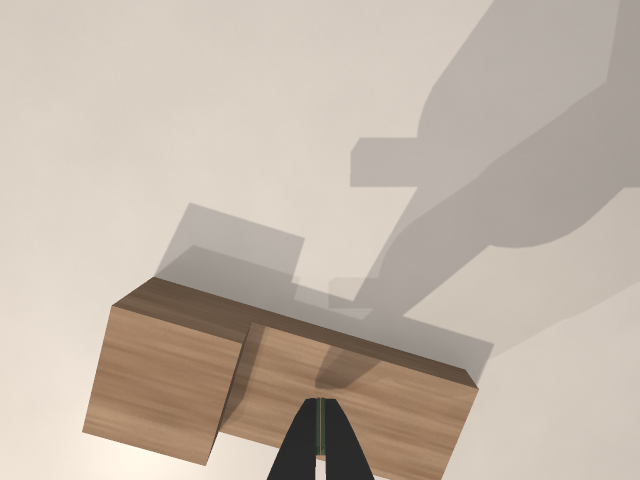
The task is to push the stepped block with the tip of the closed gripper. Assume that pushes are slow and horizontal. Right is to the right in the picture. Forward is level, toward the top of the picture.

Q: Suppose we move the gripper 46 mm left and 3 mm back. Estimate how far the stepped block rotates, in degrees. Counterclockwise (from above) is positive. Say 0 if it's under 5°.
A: 0

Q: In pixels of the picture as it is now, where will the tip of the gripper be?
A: (206, 409)

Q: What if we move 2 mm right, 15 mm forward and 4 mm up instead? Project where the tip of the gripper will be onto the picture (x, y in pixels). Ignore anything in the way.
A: (326, 371)

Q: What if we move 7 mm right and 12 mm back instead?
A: (338, 429)
